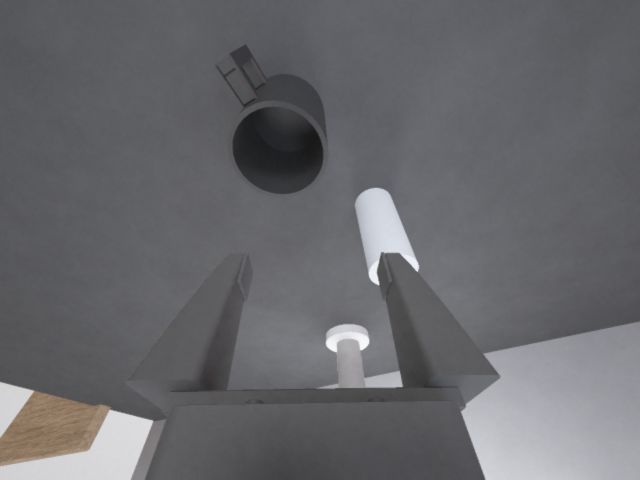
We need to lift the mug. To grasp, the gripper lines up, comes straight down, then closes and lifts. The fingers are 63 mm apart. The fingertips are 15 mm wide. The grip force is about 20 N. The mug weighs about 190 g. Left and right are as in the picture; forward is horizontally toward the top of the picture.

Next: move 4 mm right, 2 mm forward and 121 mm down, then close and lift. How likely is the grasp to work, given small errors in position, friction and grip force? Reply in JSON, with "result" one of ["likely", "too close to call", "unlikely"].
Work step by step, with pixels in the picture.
Open fingertips: (281, 153) and (356, 153)
Their height above the table: 58 mm
Way in: clear.
The fingers overlap it by 28 mm from their tips.
Width at the pads: 8 mm
Once gripped, the pads press on it head-on.
Weight: about 190 g
Center of mass: (280, 124), 39 mm horizontally from the middle of where it's gripped
The pads can hold that.
Answer: {"result": "likely"}

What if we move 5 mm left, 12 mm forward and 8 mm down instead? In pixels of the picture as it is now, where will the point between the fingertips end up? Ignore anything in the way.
(303, 233)

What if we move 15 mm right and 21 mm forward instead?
(348, 230)

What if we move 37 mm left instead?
(240, 263)

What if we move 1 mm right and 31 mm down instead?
(316, 223)

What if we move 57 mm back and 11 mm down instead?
(316, 306)

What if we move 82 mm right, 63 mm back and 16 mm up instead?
(448, 349)

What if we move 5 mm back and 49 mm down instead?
(314, 211)

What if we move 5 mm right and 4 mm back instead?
(325, 268)
